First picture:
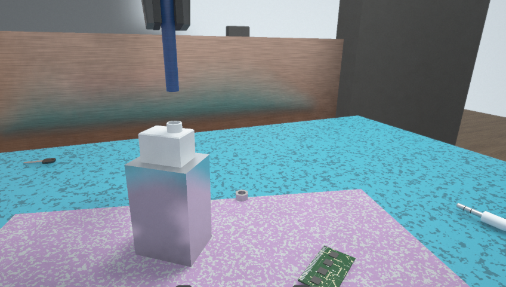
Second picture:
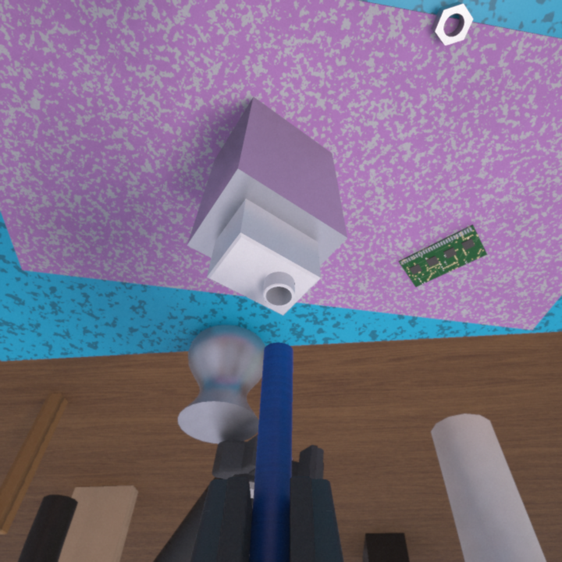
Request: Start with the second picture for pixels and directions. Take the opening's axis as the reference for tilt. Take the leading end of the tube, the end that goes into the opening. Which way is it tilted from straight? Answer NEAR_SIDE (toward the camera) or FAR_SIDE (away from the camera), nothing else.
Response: NEAR_SIDE
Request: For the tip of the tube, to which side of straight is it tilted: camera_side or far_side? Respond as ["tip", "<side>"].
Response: ["tip", "camera_side"]
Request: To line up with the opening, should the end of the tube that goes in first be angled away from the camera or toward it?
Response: away
